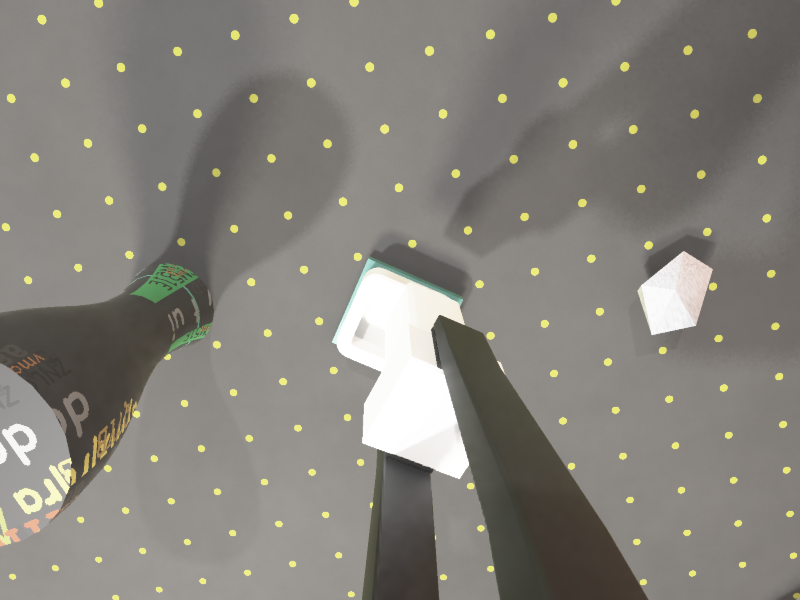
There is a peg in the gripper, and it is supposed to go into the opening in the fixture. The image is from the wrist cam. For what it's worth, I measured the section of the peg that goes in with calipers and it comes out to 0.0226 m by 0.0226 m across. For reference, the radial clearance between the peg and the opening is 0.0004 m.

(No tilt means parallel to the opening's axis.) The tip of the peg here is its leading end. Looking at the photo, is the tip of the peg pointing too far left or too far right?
It's pointing too far left.
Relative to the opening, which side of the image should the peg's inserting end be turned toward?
Right
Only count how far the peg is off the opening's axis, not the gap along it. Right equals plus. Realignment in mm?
-15.5 mm
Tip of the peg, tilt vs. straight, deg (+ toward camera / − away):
9°
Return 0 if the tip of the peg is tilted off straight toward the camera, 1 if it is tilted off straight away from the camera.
0
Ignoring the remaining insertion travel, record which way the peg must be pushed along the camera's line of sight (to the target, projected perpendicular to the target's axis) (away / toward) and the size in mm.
Away, 18.5 mm
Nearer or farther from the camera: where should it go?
farther
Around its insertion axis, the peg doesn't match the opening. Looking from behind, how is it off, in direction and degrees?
Clockwise by 2°
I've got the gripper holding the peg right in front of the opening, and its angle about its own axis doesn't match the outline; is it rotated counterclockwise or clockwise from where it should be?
It's rotated 2° clockwise from where it should be.
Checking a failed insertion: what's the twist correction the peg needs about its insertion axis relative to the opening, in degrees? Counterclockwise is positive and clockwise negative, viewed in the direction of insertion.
2°
